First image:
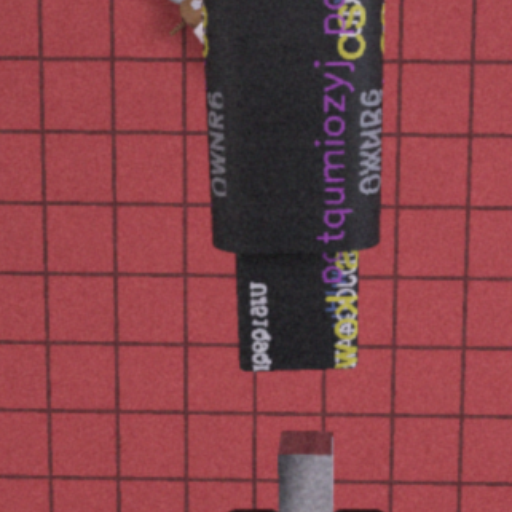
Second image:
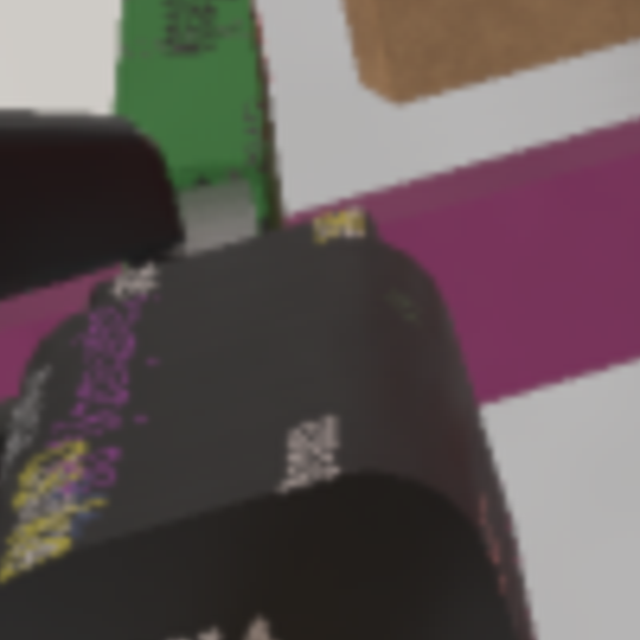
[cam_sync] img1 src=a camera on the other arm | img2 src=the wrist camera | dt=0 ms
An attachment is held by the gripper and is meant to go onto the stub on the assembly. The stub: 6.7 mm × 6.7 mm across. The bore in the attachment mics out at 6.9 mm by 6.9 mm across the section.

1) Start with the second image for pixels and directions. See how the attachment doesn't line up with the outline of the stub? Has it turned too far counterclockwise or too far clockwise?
counterclockwise

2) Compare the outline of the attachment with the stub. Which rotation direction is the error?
Counterclockwise

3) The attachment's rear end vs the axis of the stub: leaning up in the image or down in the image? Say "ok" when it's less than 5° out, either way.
ok

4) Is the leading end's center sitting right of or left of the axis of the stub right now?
Right

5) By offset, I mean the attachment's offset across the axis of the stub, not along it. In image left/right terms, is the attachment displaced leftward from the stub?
No

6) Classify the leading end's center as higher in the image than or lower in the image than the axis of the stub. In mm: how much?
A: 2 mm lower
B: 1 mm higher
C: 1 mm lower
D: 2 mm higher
D
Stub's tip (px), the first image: (306, 442)
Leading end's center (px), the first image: (296, 348)
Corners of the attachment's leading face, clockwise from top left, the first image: (240, 329), (347, 326), (358, 369), (239, 373)
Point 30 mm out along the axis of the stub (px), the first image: (304, 209)
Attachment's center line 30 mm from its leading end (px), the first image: (292, 106)
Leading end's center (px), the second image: (268, 381)
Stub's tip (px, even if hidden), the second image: (204, 357)
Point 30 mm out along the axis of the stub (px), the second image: (209, 540)
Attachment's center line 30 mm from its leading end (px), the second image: (268, 585)
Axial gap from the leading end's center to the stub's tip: 11 mm
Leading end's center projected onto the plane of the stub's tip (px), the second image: (263, 321)
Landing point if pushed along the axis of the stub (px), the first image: (297, 431)
